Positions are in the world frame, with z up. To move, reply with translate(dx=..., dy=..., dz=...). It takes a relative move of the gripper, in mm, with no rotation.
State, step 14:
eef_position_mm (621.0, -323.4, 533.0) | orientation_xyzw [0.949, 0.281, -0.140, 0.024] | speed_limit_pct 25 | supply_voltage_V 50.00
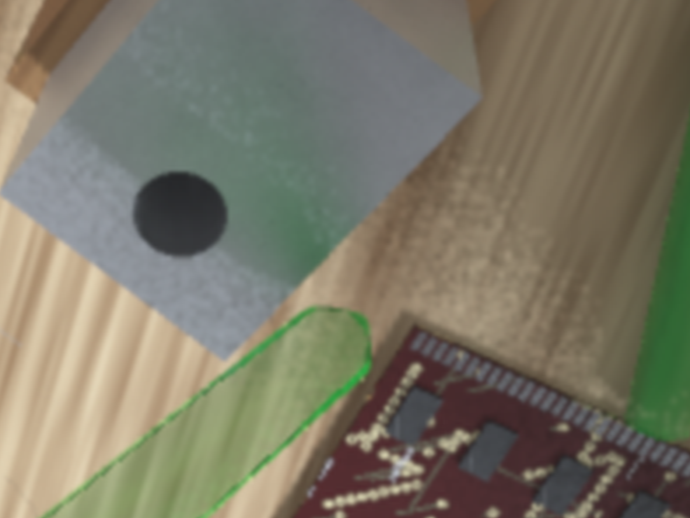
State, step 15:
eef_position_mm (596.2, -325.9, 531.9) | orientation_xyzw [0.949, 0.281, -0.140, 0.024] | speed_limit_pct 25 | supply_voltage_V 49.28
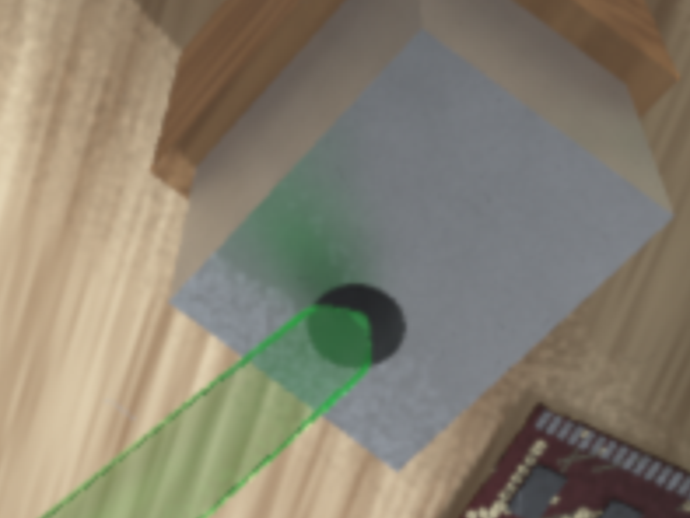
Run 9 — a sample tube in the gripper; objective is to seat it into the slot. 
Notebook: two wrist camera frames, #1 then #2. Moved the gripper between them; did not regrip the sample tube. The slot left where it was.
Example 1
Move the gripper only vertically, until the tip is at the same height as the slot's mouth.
translate(dx=0.0, dy=0.0, dz=-0.6)
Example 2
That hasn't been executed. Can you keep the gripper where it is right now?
translate(dx=0.0, dy=0.0, dz=0.0)
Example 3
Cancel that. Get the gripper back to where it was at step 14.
translate(dx=24.8, dy=2.5, dz=1.1)
